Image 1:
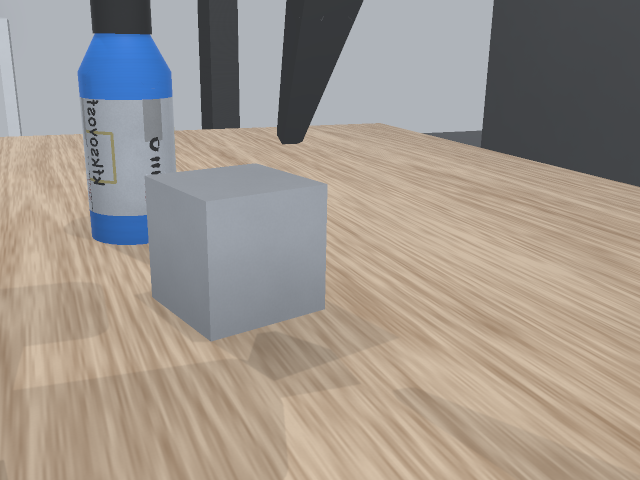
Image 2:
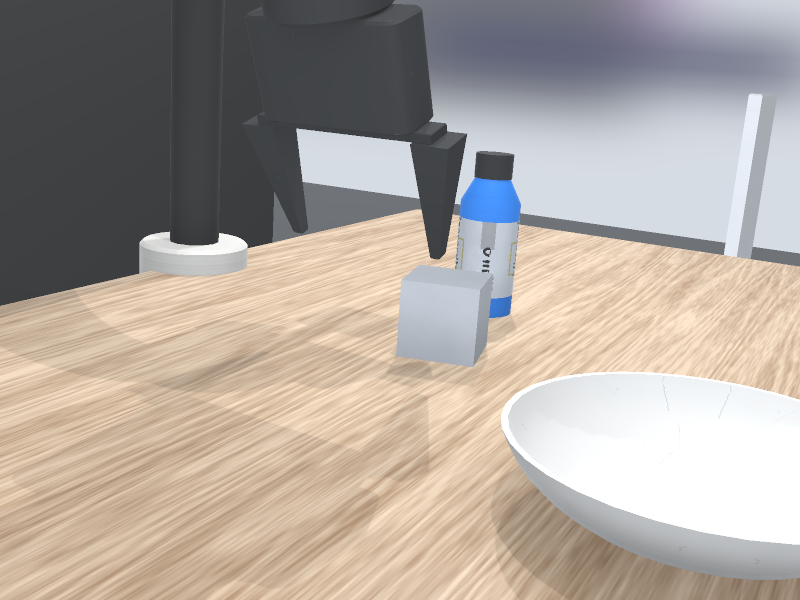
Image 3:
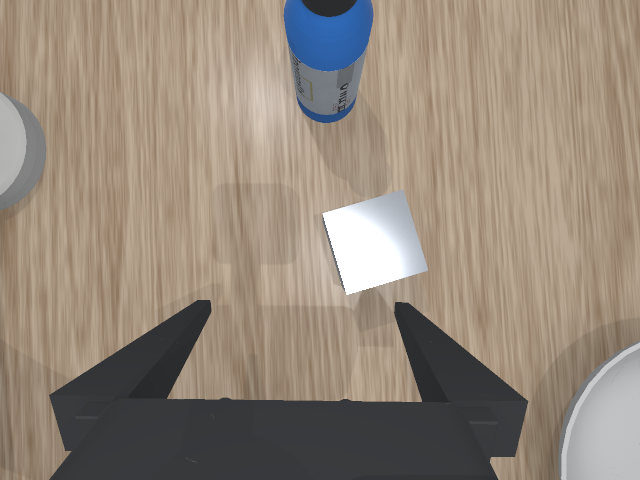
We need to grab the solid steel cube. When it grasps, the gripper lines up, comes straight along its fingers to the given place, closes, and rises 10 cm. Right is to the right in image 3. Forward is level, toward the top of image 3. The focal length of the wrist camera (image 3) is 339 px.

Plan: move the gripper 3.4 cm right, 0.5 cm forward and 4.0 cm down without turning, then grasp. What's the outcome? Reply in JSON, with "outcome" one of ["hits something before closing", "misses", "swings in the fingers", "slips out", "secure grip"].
{"outcome": "slips out"}

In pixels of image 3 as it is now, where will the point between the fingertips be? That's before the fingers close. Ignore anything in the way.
(359, 288)

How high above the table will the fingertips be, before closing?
2.9 cm
